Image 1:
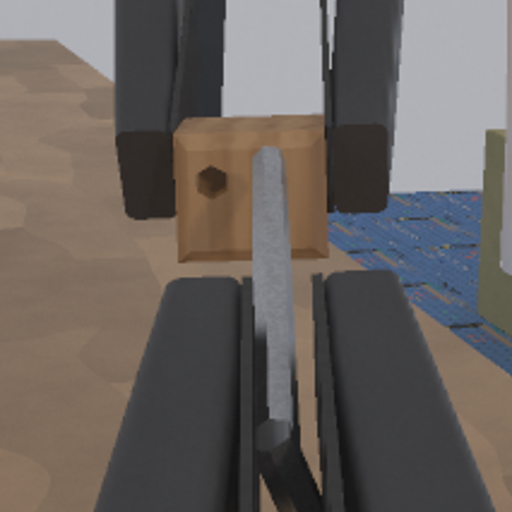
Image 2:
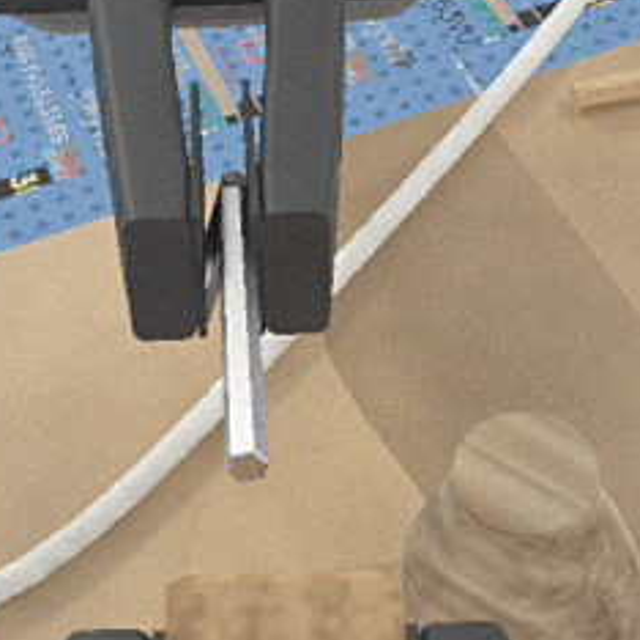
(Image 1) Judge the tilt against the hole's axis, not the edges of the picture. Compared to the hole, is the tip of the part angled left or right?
Left.

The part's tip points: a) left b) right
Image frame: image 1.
a

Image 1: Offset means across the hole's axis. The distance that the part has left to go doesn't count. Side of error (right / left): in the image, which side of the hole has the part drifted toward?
Right

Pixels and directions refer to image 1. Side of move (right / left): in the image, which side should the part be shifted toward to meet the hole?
Left

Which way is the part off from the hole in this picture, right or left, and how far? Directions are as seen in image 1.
Right, 9.3 mm

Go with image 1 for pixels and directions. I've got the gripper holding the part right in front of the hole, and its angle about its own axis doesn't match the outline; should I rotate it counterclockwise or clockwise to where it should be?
Rotate it 17.7° clockwise.

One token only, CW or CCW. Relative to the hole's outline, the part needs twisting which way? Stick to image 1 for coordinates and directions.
CW

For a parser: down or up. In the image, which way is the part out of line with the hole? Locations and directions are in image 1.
up

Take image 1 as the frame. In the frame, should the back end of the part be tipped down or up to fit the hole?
up

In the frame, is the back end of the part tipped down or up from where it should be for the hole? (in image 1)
down

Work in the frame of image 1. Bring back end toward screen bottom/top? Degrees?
Toward screen top, 18.3°
